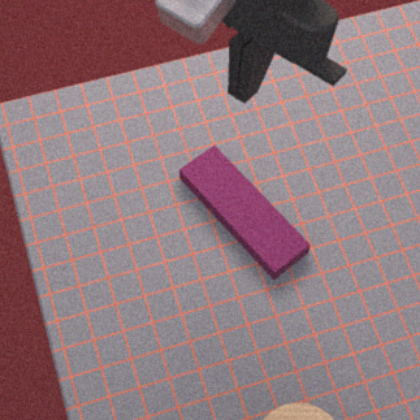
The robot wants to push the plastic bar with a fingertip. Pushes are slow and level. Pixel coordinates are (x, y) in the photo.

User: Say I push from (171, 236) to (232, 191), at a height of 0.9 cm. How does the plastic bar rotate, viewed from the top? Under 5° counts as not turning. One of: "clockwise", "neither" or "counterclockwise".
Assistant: clockwise
